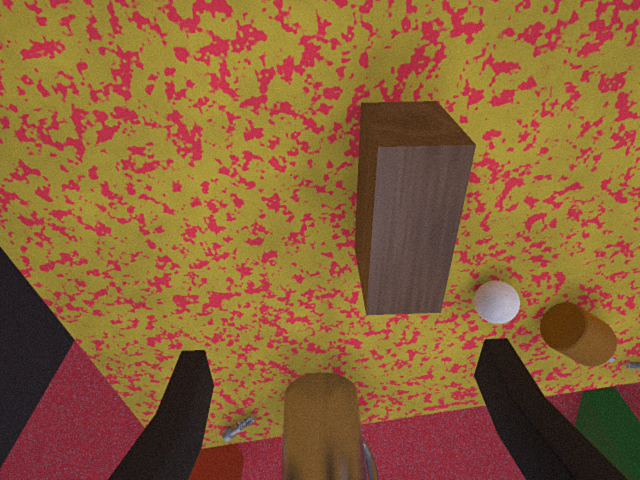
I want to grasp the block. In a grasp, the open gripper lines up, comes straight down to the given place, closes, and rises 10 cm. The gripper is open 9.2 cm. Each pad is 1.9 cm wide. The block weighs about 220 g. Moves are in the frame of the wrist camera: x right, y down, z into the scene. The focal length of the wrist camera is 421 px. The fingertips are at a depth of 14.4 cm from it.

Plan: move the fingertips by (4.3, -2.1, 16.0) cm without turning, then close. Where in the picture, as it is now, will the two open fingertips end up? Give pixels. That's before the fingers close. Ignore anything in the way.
(327, 271) and (454, 267)

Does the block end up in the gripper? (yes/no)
yes
